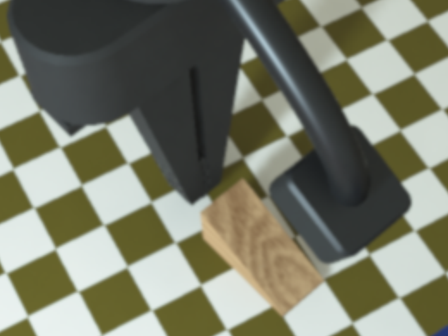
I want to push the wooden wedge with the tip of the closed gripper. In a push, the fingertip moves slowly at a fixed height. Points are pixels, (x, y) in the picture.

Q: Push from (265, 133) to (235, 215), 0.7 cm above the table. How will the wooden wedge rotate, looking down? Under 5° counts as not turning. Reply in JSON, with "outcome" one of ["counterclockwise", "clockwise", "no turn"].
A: {"outcome": "counterclockwise"}
